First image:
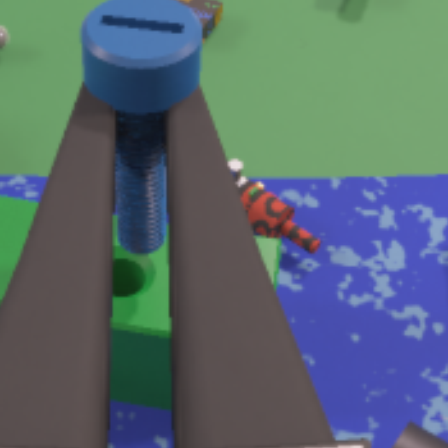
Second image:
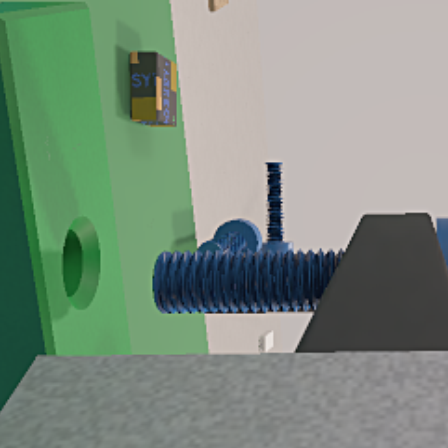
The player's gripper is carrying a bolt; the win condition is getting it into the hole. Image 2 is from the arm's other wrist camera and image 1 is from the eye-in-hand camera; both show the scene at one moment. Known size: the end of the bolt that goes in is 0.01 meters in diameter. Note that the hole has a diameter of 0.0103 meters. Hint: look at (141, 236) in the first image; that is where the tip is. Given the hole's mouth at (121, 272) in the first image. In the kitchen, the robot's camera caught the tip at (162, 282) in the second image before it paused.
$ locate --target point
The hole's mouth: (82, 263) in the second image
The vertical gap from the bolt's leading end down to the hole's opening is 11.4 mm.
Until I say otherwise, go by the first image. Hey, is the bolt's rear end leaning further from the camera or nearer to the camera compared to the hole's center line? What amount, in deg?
0.7° nearer
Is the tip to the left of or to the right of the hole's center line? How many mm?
4 mm right
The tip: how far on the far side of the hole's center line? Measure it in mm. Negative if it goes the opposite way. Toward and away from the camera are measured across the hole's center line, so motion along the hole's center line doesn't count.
1
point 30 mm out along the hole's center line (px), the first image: (120, 175)
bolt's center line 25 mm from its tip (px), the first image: (141, 150)
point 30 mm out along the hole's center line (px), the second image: (279, 261)
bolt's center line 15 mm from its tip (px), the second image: (258, 281)
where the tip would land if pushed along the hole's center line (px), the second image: (89, 282)
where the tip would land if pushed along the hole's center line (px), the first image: (140, 269)
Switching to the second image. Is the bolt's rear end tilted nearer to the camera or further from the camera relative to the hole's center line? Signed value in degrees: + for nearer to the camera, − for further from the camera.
1.0
